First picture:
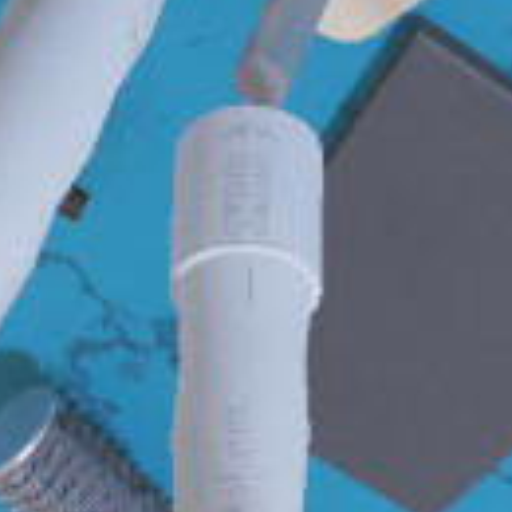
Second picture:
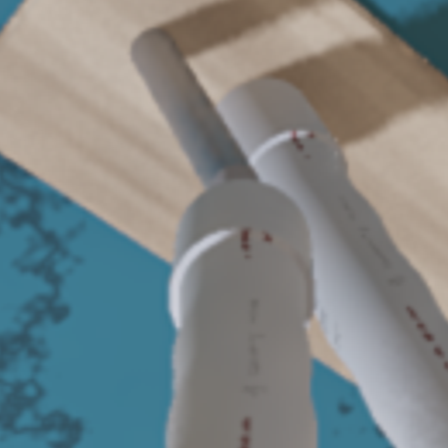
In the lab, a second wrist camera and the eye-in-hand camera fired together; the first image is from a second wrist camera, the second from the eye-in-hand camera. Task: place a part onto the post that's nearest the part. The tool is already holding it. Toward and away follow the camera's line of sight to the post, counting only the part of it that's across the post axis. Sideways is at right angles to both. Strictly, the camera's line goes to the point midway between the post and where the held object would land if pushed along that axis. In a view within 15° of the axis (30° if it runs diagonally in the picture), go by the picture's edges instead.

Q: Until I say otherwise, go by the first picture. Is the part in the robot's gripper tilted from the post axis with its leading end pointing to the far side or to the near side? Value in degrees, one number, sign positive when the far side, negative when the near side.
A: -4
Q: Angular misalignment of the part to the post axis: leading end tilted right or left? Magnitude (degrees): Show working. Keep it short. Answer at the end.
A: Leading end at (248, 155)
30 mm back along its center line: (239, 446)
If it were straight, that would be at (140, 397)
The difference has a component of 112.9 px right
At about 11.56 px/mm, that's 112.9 / 11.56 = 9.8 mm
Its rear end leans asin(9.8 / 30) = 19° that way, so its leading end points left
Answer: 19 deg left
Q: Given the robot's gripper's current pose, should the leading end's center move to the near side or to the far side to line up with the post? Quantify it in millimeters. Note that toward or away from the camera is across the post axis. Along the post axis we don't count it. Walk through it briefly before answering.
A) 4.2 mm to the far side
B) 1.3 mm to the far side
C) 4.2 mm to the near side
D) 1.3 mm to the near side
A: The first picture: leading end at (248, 155), post at (260, 82)
The second picture: leading end at (242, 244), post at (234, 188)
Let g be the gap along the axis, d the offset away from the first picture's camera, and s the offset to the right in the first picture
s ≈ 1.8 mm
In the first picture it looks 5.8 mm out along the axis: 0.67 g + 0.74 d - 0.01 s = 5.8
In the second picture it looks 5.1 mm out along the axis: 0.54 g - 0.58 d - 0.61 s = 5.1
Solving: g = 10.1 mm, d = -1.3 mm
Answer: B
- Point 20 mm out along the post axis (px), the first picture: (193, 230)
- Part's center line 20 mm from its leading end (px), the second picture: (242, 321)
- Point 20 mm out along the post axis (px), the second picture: (292, 285)
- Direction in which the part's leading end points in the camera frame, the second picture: [0.02, -0.52, 0.85]
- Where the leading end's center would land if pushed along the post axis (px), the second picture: (215, 196)
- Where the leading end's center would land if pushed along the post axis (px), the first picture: (281, 82)
